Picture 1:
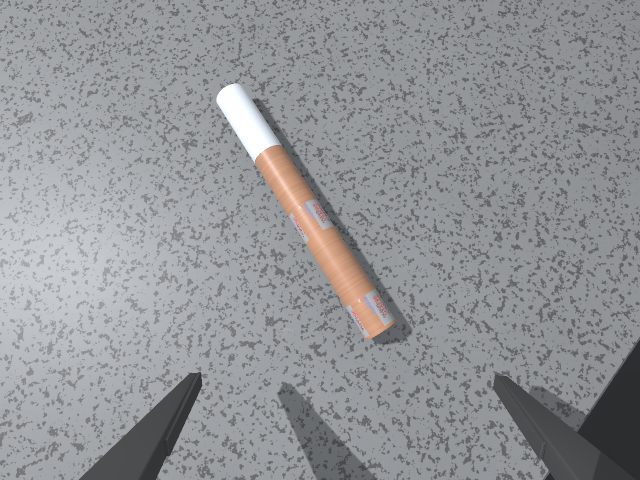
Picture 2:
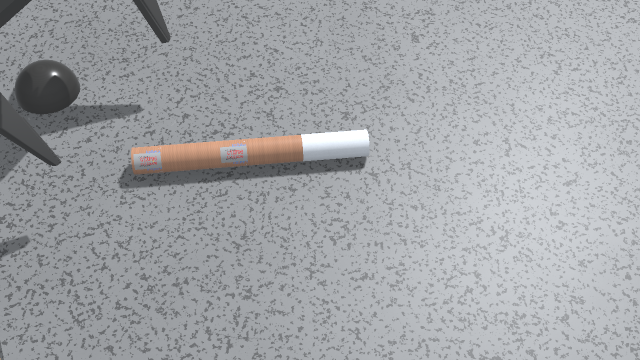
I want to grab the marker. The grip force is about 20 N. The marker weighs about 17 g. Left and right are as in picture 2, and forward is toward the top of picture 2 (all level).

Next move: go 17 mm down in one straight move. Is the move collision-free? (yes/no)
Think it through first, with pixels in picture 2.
Path of the gripper's tip: [115, 98] to [120, 118]
Height above the table: 37 mm to 20 mm
Nothing is in the way.
Answer: yes
